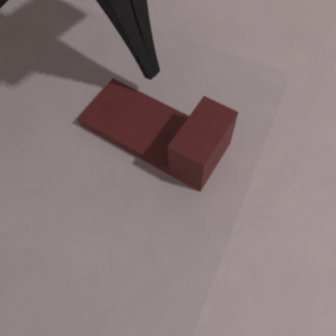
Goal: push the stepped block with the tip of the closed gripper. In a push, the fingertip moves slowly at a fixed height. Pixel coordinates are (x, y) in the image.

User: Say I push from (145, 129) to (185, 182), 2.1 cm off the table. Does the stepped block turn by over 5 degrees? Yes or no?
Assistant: Yes
